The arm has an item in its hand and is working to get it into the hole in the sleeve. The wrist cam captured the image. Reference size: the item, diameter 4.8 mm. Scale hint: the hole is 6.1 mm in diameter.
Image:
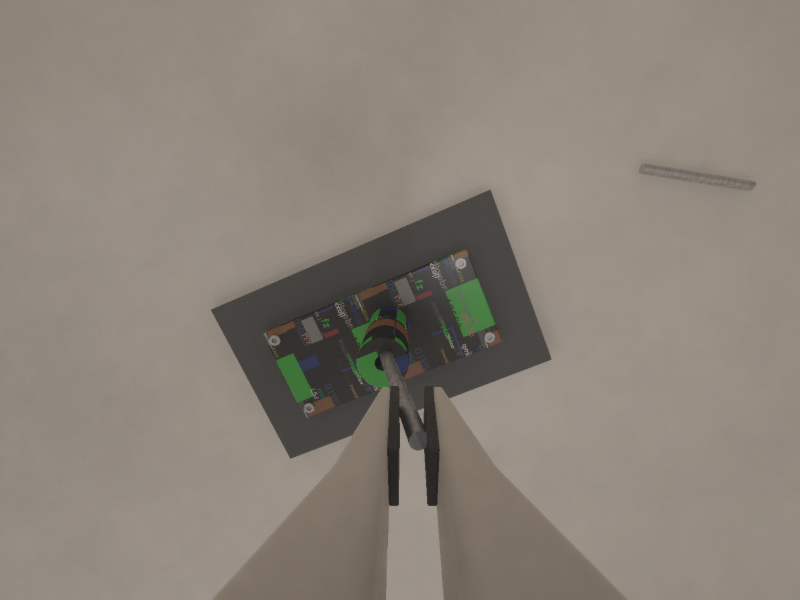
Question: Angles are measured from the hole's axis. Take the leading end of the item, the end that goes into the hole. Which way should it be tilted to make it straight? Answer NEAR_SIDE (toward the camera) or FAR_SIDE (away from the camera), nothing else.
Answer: NEAR_SIDE
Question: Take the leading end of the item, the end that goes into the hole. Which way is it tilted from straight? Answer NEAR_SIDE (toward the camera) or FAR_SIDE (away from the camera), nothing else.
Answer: FAR_SIDE
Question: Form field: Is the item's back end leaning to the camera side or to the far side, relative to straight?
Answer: The back end leans 2° to the camera side.
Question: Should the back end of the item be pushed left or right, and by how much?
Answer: Left, 10°
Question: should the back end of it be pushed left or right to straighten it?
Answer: left
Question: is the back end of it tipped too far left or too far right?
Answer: right
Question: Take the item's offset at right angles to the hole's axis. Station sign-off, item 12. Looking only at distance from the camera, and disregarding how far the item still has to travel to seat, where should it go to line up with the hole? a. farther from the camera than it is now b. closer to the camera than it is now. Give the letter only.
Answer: a
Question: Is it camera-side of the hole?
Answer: Yes.
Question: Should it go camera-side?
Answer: No.
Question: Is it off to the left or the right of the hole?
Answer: right
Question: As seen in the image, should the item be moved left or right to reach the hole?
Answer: Left
